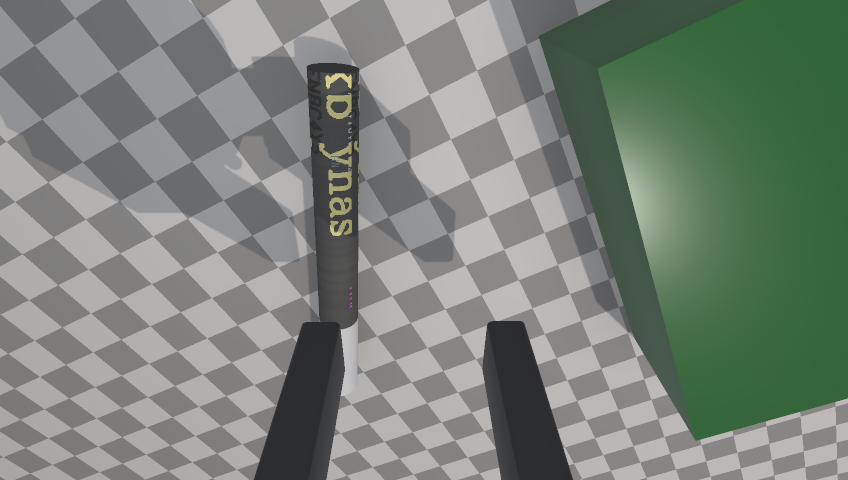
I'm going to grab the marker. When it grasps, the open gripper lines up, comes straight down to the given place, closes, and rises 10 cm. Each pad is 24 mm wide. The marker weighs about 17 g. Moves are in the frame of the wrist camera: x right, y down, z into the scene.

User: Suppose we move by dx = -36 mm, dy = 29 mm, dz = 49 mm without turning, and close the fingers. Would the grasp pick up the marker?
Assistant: No.
